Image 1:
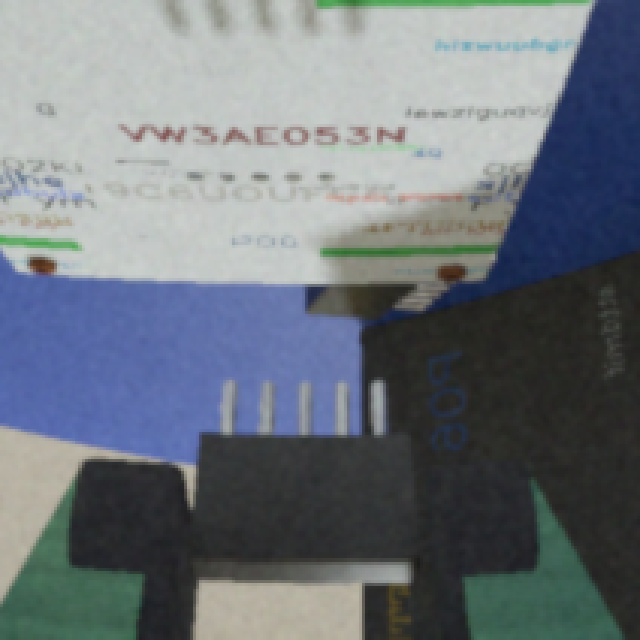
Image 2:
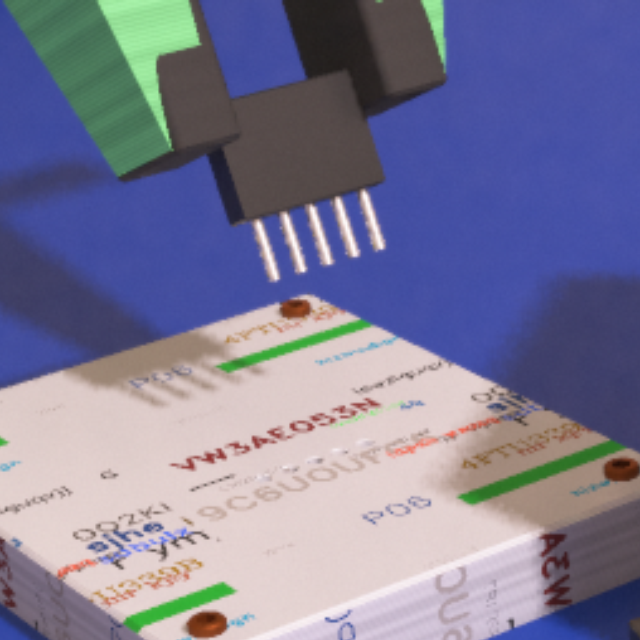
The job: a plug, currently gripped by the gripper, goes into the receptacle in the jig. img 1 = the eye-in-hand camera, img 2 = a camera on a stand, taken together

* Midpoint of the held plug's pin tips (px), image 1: (305, 386)
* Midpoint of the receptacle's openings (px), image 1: (259, 177)
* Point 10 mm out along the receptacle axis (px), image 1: (256, 265)
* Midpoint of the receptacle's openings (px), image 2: (314, 460)
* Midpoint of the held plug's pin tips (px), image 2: (328, 264)
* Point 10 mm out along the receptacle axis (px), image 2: (305, 381)
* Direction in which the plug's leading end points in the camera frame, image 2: [0.29, 0.94, 0.14]
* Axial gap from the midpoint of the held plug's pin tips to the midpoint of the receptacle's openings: 22.8 mm
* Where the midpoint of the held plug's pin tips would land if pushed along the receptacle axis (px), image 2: (349, 446)
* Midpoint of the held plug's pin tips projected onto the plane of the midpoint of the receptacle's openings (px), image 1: (307, 177)

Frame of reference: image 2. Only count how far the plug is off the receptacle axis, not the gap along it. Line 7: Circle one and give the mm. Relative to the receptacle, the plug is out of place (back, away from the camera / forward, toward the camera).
Back, away from the camera, 2.7 mm

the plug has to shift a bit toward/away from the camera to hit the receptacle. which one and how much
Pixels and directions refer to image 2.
toward, 2.7 mm

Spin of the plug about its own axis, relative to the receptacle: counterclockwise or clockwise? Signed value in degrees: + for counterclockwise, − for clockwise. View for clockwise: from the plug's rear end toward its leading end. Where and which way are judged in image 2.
-1

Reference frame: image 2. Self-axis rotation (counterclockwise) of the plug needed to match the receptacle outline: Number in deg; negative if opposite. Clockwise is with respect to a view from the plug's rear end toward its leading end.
1

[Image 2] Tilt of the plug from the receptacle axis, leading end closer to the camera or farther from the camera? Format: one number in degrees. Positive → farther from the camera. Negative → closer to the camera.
-21
